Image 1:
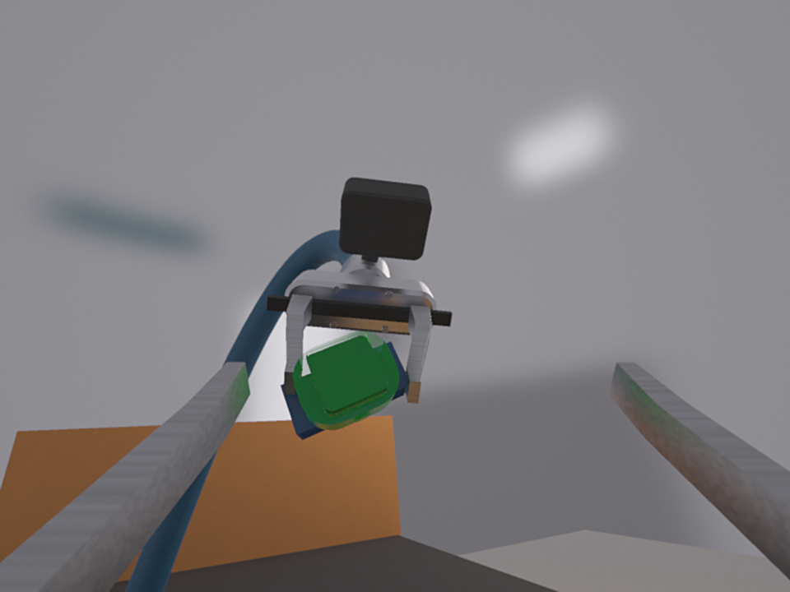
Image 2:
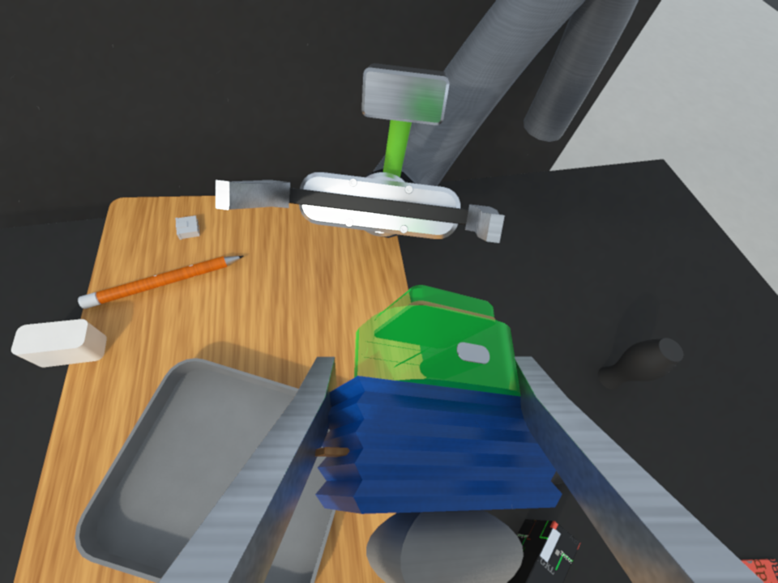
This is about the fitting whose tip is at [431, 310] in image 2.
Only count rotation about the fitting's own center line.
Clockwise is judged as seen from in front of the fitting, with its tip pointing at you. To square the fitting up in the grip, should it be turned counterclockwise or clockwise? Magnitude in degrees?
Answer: clockwise, 27 degrees
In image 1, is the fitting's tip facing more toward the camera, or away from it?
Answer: toward
